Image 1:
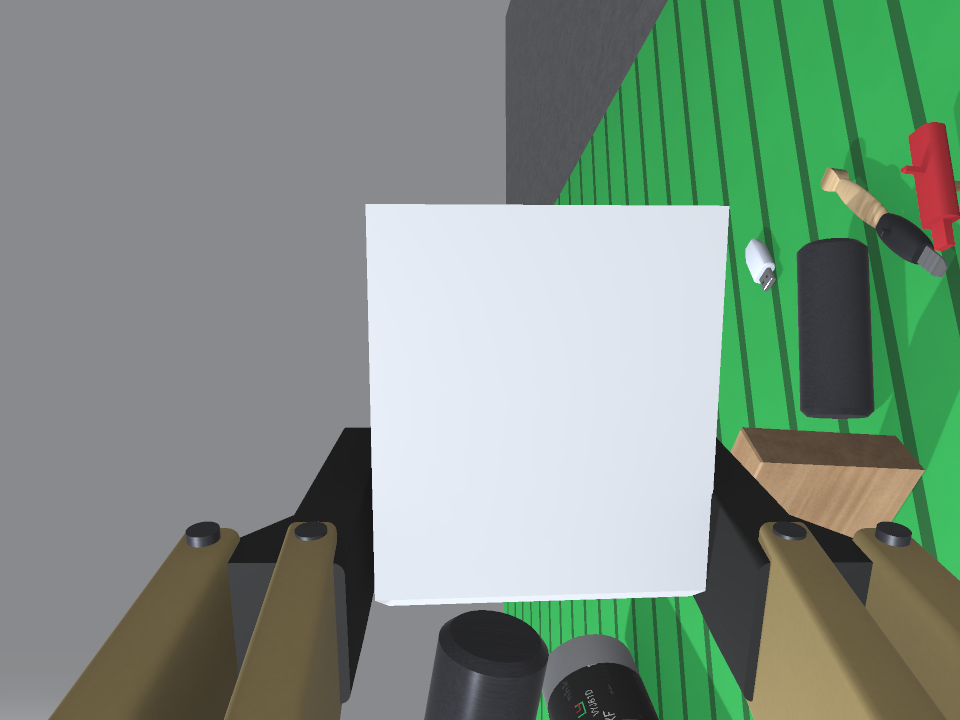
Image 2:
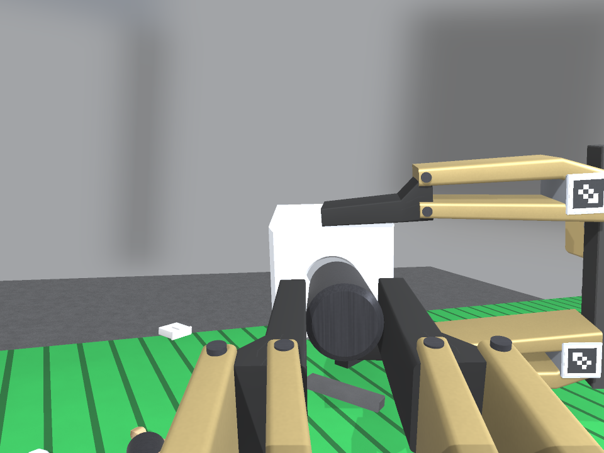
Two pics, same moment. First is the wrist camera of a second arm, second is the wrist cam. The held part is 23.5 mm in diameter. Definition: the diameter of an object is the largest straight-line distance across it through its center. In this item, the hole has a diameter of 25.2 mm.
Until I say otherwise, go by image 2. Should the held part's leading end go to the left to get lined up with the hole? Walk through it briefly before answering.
Tip at (336, 288), hole at (332, 283)
Gap along the axis ≈ 21.3 mm
Pushed straight in, it lands at (334, 273)
Its miss has a component of 3.7 px to the right
Scale that way ≈ 2.13 px/mm
Offset = 3.7 / 2.13 = 1.7 mm
So: yes

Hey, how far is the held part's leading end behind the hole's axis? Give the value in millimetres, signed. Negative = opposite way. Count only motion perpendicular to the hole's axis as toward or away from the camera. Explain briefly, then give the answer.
Image 2: tip at (336, 288), hole at (332, 283)
Image 1: tip at (495, 634), hole at (519, 536)
Let g be the gap along the axis, d the offset away from image 2's camera, and s the offset to the right in image 2
s ≈ 1.7 mm
In image 2 it looks 2.3 mm out along the axis: 0.32 g + 0.95 d - 0.01 s = 2.3
In image 1 it looks 20.2 mm out along the axis: 0.92 g + 0.01 d + 0.4 s = 20.2
Solving: g = 21.3 mm, d = -4.7 mm
So: -4.7

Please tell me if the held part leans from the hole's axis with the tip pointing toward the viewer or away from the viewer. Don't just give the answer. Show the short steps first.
If it were straight, the held part would be seen about 19° from end-on
It's seen about 10° from end-on
Its tail end leans 19 - 10 = 9° toward the viewer, so its tip points away from the viewer
So: away

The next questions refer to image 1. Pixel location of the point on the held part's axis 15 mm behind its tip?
(483, 698)

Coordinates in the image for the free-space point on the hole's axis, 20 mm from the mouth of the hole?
(518, 625)

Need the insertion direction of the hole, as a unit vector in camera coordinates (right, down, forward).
[0.00, -0.99, -0.17]

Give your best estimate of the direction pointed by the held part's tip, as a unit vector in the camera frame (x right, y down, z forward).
[0.17, -0.97, -0.17]

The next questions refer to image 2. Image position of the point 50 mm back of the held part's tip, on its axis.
(342, 315)

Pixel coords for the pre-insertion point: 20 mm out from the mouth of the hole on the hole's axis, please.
(334, 298)

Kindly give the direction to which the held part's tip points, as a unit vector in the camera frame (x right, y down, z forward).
[0.02, -0.03, 1.00]

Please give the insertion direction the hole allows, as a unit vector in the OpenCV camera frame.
[0.00, -0.19, 0.98]

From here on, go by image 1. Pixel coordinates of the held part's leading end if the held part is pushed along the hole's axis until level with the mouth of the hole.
(496, 539)

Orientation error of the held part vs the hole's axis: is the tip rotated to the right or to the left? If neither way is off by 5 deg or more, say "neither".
right

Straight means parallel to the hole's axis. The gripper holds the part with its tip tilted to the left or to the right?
The tip is tilted to the right.
